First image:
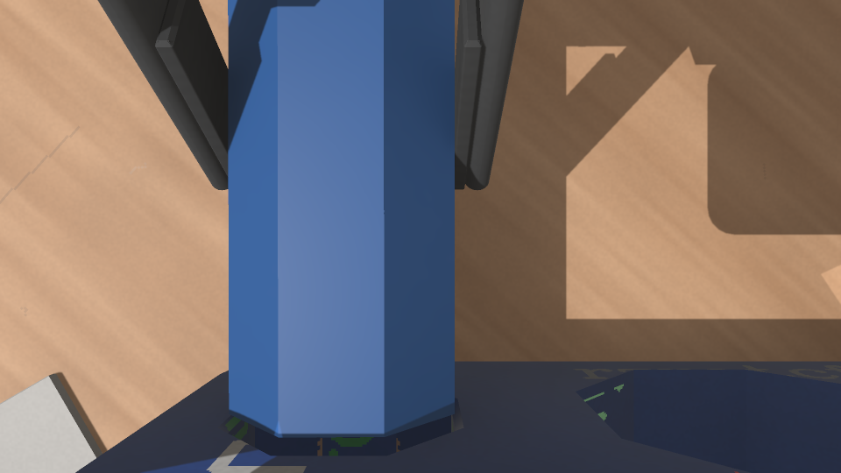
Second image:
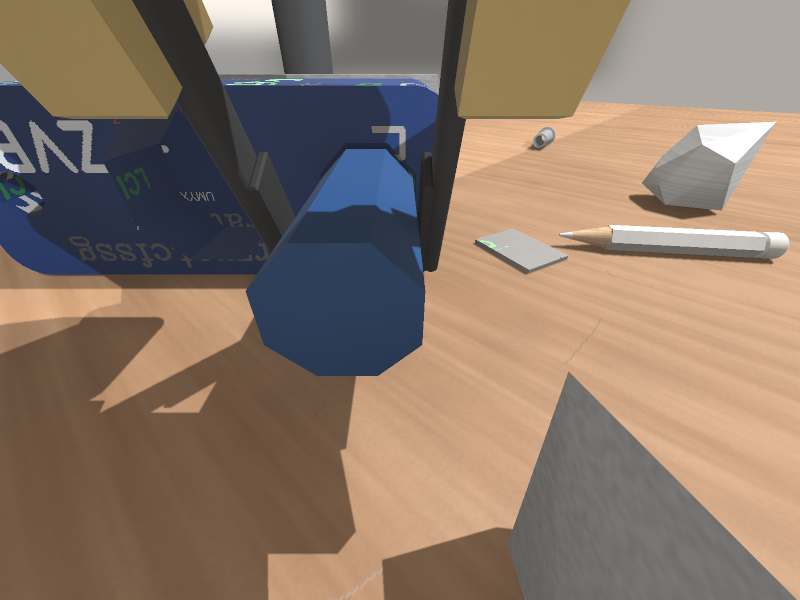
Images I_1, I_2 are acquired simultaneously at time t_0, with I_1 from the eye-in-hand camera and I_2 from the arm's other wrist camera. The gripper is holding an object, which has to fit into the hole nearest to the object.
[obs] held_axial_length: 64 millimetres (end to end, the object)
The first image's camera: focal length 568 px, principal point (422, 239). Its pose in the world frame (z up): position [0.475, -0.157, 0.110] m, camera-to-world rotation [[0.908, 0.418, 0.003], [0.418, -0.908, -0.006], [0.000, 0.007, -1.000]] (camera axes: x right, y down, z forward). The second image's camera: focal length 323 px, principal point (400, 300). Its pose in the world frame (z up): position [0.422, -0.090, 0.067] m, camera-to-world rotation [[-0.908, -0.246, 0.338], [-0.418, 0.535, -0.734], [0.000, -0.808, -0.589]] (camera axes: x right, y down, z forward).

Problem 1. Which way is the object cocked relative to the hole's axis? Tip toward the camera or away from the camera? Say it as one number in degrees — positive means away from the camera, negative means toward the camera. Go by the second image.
0

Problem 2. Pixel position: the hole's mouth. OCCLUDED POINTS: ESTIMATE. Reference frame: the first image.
(347, 411)

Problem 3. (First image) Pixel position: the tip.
(348, 400)

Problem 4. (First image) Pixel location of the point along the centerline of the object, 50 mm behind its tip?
(347, 33)

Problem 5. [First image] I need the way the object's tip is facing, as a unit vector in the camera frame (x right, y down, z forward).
[0.00, 1.00, 0.01]

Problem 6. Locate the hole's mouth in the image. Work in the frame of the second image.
(369, 194)

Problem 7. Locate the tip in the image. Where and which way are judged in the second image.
(368, 195)

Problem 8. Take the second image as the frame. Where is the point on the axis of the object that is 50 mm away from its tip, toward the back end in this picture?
(349, 277)

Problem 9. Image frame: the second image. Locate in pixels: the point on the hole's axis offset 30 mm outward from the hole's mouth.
(360, 231)

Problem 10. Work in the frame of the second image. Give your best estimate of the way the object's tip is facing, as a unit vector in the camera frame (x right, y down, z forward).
[0.00, -0.59, 0.81]

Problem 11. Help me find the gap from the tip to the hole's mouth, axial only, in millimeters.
1.5 mm

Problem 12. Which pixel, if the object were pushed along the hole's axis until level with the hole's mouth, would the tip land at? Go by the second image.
(369, 194)

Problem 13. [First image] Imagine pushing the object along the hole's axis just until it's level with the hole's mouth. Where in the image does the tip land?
(348, 411)
